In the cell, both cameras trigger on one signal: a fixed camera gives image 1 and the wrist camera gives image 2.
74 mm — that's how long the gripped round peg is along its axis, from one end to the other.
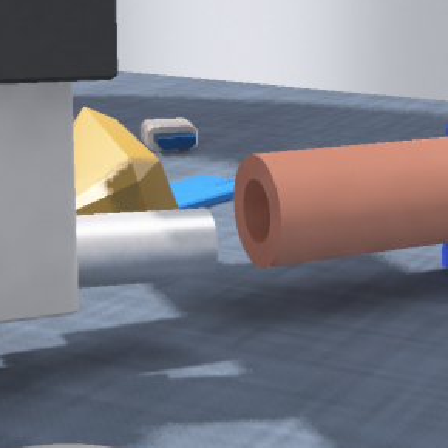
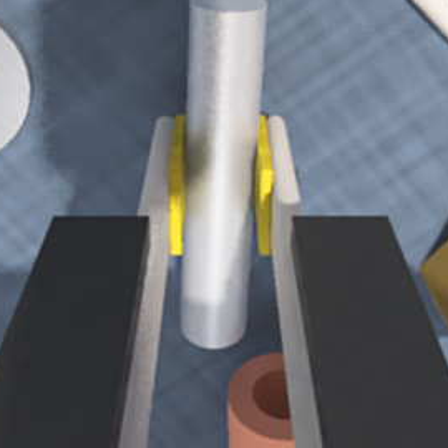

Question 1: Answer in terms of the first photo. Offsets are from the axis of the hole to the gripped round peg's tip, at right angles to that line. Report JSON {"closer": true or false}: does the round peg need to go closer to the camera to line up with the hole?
{"closer": false}
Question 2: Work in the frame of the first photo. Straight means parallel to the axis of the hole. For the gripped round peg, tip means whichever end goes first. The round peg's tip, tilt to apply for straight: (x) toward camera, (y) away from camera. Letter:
y
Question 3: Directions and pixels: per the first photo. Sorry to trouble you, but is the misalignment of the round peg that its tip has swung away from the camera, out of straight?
No
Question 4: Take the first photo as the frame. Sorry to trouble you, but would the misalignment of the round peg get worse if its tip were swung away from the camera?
No
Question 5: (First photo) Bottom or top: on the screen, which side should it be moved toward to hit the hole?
top
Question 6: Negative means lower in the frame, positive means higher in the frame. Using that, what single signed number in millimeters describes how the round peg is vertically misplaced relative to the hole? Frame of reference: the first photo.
-5.4 mm
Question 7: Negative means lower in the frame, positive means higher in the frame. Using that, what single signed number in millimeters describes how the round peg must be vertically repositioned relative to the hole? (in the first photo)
+5.4 mm
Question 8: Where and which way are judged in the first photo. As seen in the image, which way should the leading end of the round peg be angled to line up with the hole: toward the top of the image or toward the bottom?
top
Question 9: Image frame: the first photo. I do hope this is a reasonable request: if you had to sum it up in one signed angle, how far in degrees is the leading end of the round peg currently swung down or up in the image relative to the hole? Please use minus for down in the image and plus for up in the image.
-3°
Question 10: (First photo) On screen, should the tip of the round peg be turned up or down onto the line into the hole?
up
